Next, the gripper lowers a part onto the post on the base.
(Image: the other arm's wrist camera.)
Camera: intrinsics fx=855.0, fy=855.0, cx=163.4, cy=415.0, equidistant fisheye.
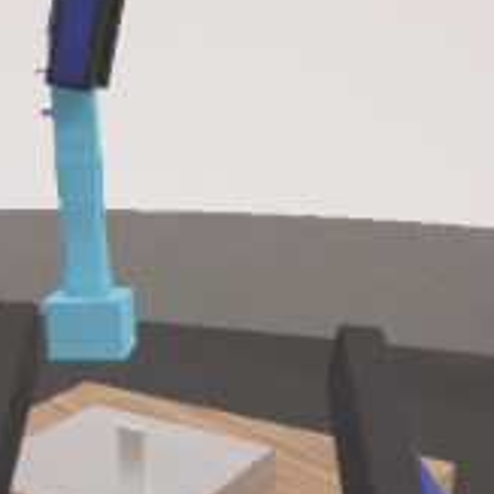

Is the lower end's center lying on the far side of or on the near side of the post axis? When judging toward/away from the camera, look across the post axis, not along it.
far side

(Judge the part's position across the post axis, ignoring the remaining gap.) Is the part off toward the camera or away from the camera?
away from the camera

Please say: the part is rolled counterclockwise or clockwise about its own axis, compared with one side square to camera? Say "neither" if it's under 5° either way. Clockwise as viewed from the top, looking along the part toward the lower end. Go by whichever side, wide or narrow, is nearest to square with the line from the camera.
clockwise

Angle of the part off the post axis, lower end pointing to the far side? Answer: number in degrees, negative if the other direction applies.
0

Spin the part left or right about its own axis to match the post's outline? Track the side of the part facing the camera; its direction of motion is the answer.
left

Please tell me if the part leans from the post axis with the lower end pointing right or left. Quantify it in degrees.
0°

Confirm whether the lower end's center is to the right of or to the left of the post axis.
left

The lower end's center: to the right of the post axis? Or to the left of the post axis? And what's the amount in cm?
0.78 cm left
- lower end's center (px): (93, 351)
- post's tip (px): (130, 426)
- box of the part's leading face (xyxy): [48, 343, 136, 359]
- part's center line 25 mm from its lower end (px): (85, 252)
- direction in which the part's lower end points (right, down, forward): [0.05, 0.92, 0.38]
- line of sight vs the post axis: 67°
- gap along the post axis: 1.86 cm
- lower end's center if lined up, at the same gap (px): (125, 356)
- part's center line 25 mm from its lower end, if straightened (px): (85, 252)
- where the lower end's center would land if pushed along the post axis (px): (99, 420)
